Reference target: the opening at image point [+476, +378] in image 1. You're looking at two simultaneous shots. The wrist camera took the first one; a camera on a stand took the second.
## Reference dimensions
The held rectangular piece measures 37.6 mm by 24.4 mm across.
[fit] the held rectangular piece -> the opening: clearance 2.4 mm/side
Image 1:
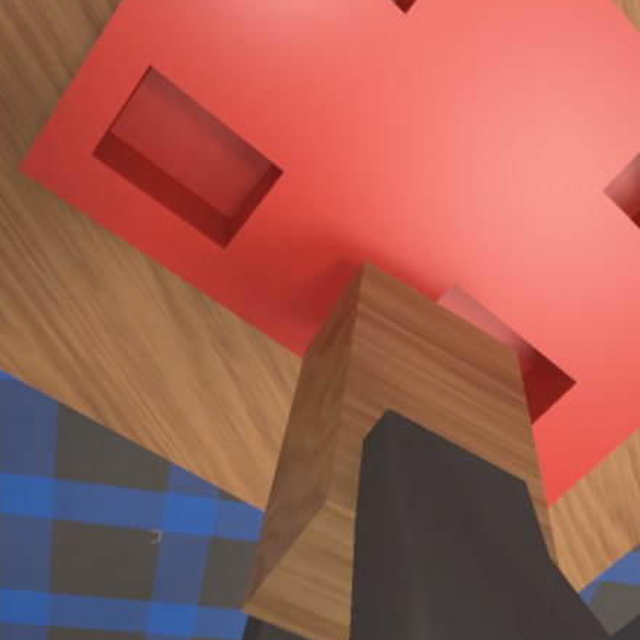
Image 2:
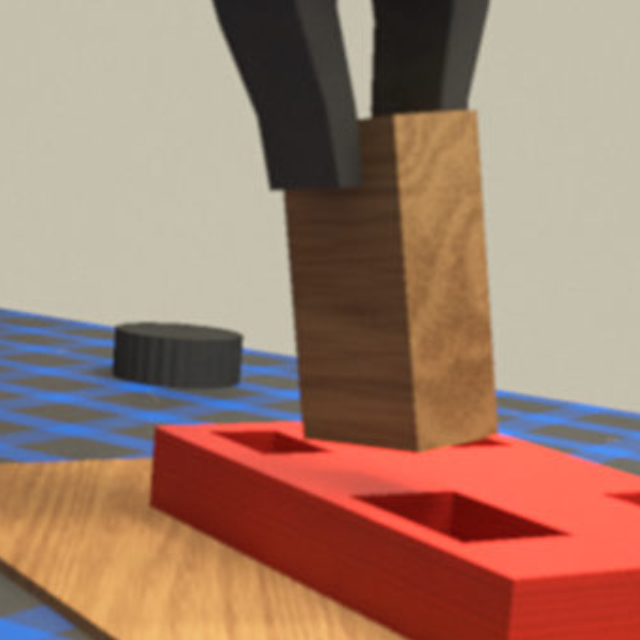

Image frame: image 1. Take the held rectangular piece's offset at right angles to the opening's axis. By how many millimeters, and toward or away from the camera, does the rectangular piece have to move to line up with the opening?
20.4 mm away from the camera.

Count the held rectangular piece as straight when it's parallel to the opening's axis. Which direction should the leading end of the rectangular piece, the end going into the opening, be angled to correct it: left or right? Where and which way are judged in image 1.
left

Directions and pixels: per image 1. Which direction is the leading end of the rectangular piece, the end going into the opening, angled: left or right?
right

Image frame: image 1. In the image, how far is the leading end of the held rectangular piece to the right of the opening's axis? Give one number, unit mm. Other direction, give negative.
-11.6

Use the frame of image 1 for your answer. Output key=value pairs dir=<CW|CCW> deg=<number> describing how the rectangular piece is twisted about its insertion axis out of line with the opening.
dir=CCW deg=9

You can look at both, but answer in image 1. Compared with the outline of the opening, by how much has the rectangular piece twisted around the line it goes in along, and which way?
Anticlockwise, 9°.
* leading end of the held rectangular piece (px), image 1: (410, 350)
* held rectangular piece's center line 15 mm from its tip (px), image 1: (409, 389)
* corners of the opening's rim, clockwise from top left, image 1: (455, 282), (577, 382), (494, 460), (370, 374)
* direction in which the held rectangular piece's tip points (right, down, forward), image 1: [0.02, -0.58, 0.81]
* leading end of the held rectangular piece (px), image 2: (399, 436)
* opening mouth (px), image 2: (457, 515)
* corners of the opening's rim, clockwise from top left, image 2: (346, 495), (453, 490), (576, 535), (462, 544)
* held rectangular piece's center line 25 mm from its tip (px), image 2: (390, 325)
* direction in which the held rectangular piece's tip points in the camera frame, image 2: [0.08, 0.99, 0.12]
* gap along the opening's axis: 12.3 mm
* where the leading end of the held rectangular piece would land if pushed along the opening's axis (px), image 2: (394, 490)
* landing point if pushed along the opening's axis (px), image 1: (403, 324)

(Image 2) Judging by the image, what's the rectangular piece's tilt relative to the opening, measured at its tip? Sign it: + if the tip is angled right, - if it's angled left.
9°
